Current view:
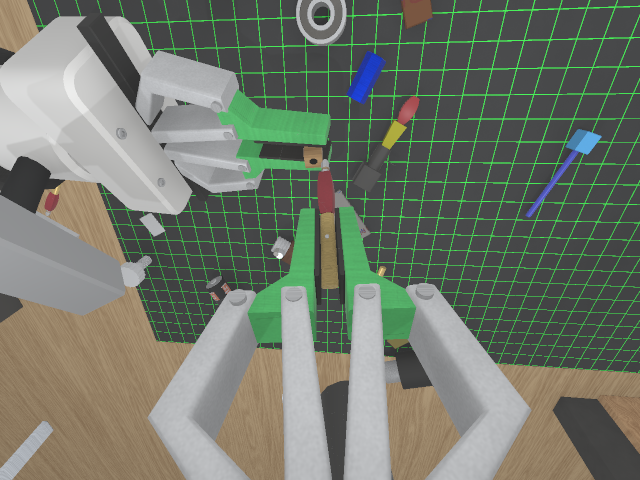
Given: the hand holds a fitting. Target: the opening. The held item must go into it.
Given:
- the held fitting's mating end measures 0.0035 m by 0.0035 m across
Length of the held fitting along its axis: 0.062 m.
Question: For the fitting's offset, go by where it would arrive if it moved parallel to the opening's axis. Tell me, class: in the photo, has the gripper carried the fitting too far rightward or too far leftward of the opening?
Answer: It has carried it too far rightward.
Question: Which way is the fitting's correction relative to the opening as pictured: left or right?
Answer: Left
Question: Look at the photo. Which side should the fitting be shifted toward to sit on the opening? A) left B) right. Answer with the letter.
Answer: A
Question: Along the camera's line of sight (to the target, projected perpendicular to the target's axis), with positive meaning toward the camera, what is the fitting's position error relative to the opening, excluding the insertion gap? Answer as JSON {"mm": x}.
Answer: {"mm": 2.1}
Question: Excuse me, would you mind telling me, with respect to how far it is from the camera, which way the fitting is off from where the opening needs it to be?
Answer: Too near the camera
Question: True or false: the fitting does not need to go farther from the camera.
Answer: False
